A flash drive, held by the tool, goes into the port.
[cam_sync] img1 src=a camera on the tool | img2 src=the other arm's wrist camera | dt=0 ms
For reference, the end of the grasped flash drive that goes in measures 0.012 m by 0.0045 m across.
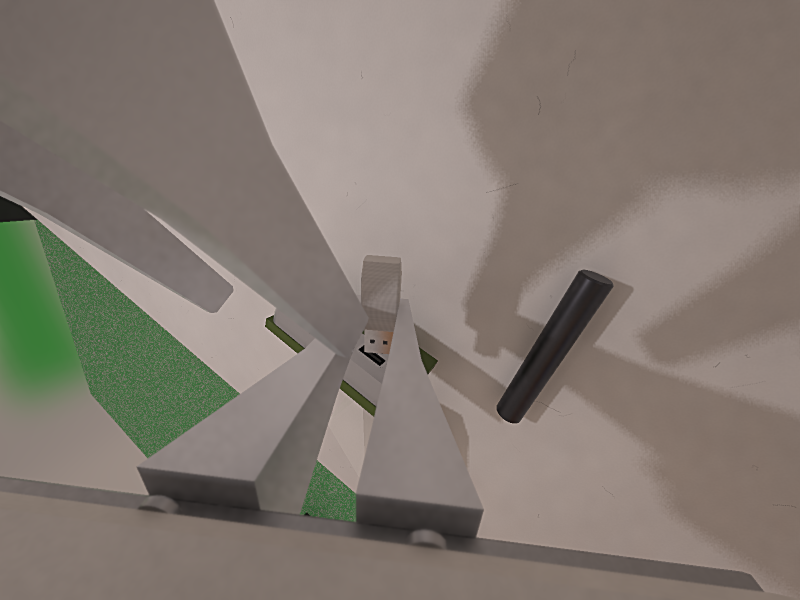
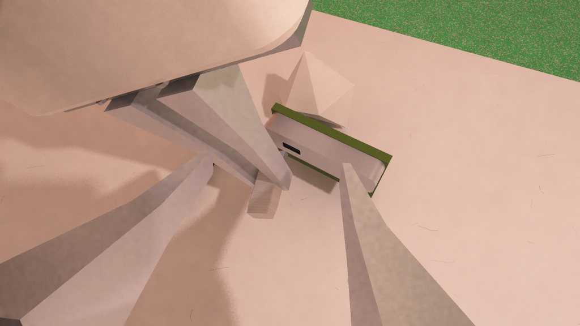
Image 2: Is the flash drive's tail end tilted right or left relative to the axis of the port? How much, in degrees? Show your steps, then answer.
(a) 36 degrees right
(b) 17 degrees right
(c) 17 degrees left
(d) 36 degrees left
Tip at (278, 152)
30 mm back along its center line: (264, 198)
If it were straight, that would be at (249, 193)
The difference has a component of 15.9 px right
At about 1.81 px/mm, that's 15.9 / 1.81 = 8.8 mm
Its tail end leans asin(8.8 / 30) = 17° that way, so its tip points left
Final answer: b

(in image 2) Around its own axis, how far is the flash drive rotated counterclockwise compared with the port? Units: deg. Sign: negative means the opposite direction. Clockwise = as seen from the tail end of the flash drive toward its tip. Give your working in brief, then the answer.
Across its tip, its midline runs from (269, 153) to (286, 152)
Matched to the port, that would run from (268, 151) to (287, 154)
So it's rolled about 26° counterclockwise
Final answer: 26

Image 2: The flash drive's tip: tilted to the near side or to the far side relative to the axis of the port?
Far side

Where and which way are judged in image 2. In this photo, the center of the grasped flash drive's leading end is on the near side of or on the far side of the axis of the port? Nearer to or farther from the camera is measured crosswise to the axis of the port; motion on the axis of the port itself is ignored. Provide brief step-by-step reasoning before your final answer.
Image 2: tip at (278, 152), port at (291, 148)
Image 1: tip at (379, 350), port at (371, 355)
Let g be the gap along the axis, d the offset away from image 2's camera, and s the offset to the right in image 2
s ≈ -5.0 mm
In image 2 it looks 6.8 mm out along the axis: 0.91 g + 0.42 d + 0.01 s = 6.8
In image 1 it looks 2.0 mm across the axis (right is positive): 0.64 d - 0.77 s = 2.0
Solving: g = 8.9 mm, d = -2.9 mm
Final answer: Near side
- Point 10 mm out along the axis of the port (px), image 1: (378, 339)
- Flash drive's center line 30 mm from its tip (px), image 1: (381, 284)
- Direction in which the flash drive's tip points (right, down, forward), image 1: [-0.06, 0.90, 0.43]
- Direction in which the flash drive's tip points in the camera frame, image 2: [0.22, -0.85, 0.47]
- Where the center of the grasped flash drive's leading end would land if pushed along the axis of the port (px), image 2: (285, 142)
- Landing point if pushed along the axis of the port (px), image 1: (372, 364)
